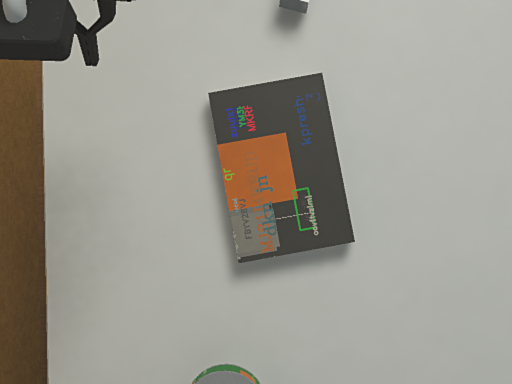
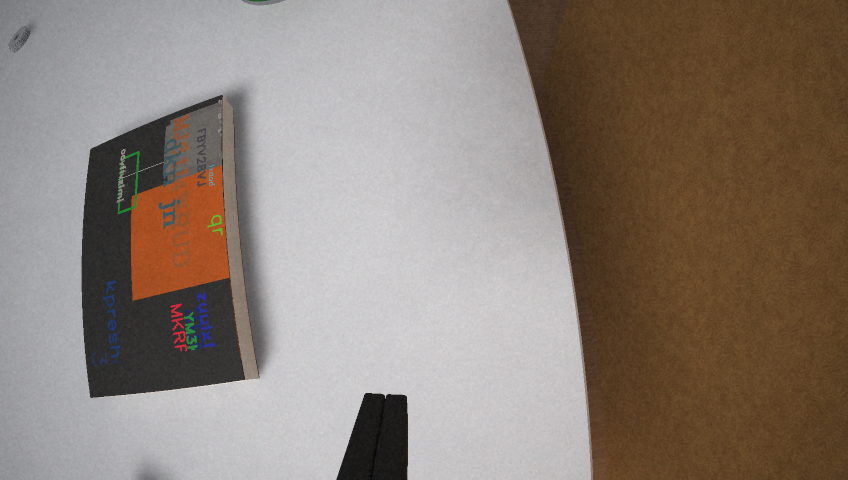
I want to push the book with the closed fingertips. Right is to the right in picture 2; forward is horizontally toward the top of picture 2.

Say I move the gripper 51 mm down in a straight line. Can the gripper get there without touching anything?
Yes
